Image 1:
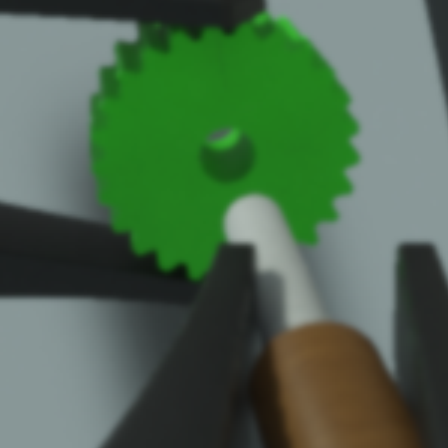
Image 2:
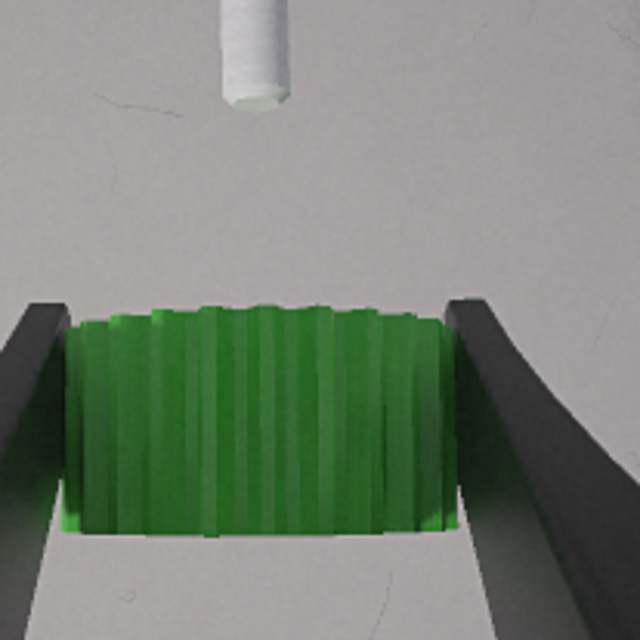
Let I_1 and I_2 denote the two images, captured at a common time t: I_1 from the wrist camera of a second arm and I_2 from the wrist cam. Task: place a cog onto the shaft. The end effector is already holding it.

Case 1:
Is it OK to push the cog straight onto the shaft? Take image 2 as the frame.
Yes. It's lined up and straight, so guide it straight on.
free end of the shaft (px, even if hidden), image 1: (252, 219)
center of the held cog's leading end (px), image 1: (227, 156)
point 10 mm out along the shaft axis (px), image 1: (243, 196)
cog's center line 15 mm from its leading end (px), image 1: (217, 130)
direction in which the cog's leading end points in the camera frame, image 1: [0.18, 0.34, -0.92]
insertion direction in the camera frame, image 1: [0.18, 0.34, -0.92]
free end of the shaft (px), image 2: (256, 104)
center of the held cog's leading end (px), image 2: (258, 336)
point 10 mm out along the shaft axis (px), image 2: (257, 181)
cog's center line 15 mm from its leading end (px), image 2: (259, 461)
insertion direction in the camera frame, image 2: [0.00, -0.98, 0.21]
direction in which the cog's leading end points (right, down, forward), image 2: [0.00, -0.98, 0.21]
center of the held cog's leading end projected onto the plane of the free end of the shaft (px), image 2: (256, 104)
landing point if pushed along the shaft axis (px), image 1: (252, 219)
